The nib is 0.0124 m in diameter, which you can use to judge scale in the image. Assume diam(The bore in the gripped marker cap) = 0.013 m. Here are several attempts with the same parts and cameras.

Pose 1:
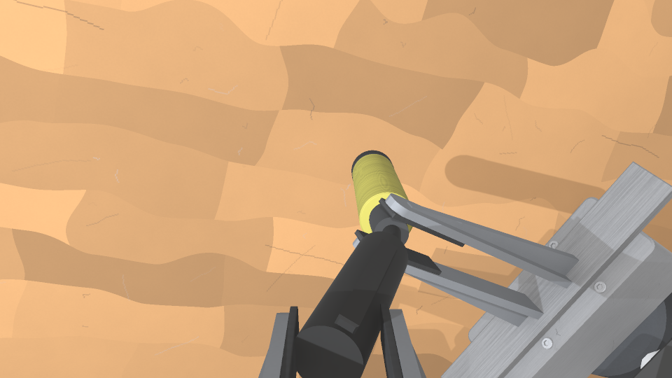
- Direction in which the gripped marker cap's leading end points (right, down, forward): [0.29, -0.28, 0.92]

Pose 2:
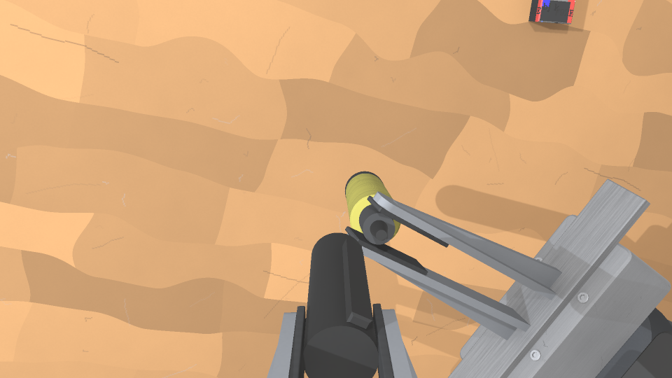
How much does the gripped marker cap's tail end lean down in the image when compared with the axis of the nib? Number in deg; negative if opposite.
7
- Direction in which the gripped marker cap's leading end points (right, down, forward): [-0.01, -0.27, 0.96]

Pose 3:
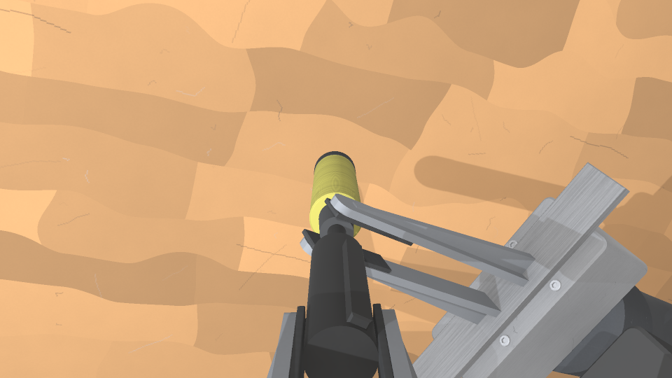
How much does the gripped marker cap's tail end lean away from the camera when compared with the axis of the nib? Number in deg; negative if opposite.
0
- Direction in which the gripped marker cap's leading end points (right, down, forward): [-0.01, -0.27, 0.96]
